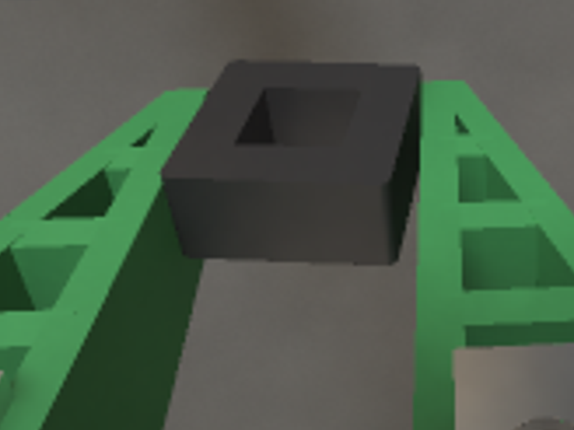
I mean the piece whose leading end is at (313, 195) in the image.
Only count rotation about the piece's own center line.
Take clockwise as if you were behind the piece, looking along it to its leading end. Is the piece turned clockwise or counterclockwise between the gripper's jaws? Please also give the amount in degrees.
Clockwise, 8°

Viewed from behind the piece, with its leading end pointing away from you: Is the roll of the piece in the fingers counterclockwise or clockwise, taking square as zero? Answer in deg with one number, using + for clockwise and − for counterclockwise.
+8

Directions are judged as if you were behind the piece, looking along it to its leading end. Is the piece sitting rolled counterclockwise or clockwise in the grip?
Clockwise

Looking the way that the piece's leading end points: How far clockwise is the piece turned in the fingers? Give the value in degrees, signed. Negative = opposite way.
+8
